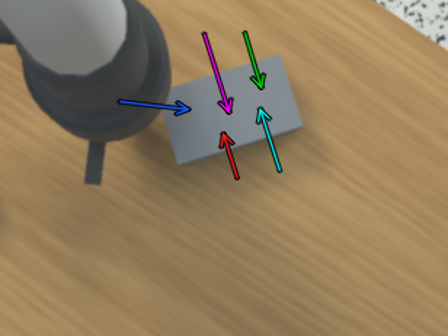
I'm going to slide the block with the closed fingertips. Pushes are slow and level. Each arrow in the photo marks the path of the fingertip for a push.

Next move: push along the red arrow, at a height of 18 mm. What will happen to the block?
It slides, and turns clockwise by about 10° (seen from above).
